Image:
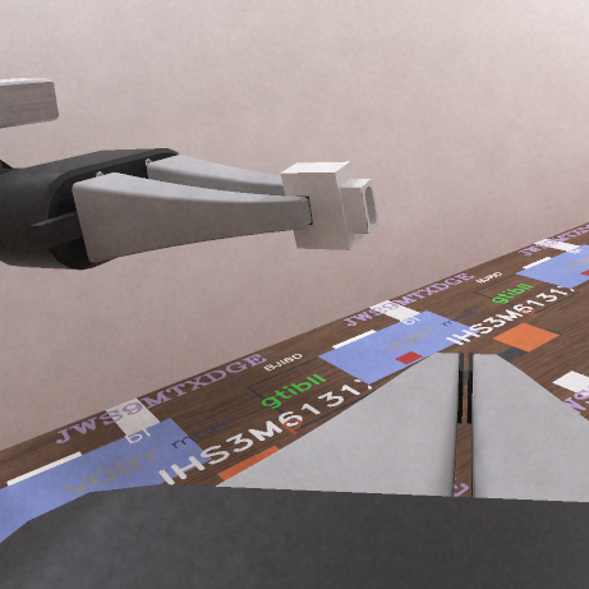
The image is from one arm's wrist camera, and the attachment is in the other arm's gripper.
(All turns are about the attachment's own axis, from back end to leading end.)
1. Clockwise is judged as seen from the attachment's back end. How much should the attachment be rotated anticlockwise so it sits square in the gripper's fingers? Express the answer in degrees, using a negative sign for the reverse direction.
7
